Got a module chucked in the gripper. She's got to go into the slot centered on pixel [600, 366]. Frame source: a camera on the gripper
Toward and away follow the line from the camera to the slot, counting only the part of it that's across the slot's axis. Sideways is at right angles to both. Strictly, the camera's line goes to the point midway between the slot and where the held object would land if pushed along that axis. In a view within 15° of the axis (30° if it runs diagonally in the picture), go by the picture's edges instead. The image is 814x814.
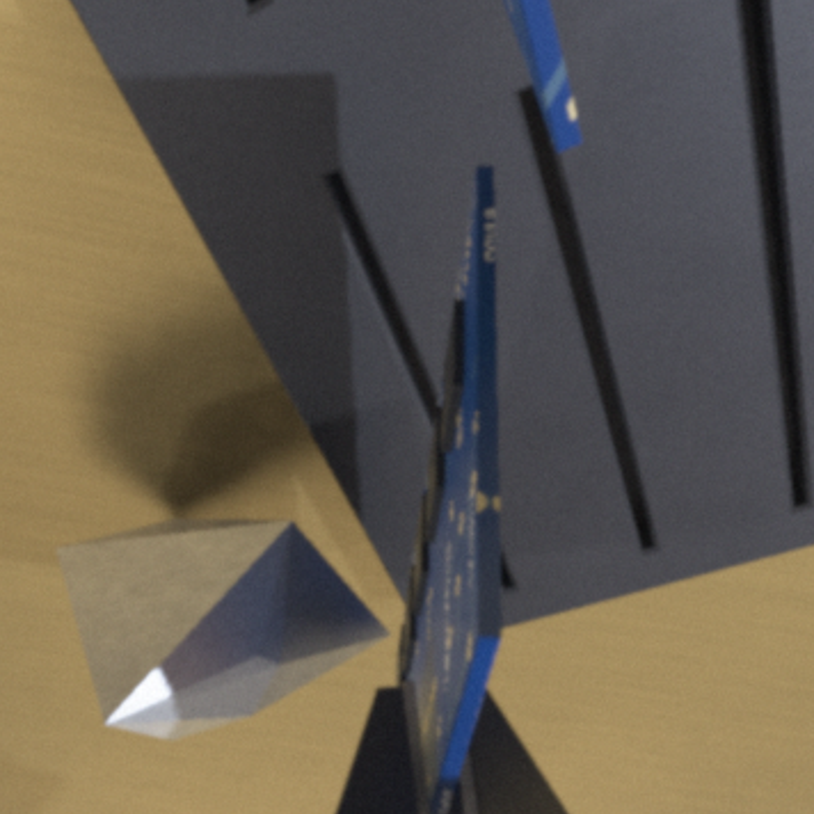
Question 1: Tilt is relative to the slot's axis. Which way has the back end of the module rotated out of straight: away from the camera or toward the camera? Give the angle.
Away from the camera, 4°
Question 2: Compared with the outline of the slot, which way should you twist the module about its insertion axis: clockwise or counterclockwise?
Twist it counterclockwise.
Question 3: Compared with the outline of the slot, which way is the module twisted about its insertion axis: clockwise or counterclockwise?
It's twisted clockwise.
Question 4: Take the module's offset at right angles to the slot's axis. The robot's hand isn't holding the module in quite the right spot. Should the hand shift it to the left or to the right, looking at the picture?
It should shift it to the right.
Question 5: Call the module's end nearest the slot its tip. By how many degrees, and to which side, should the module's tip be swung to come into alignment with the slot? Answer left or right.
8 degrees, left
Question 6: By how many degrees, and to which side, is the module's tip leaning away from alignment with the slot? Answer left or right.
8 degrees, right
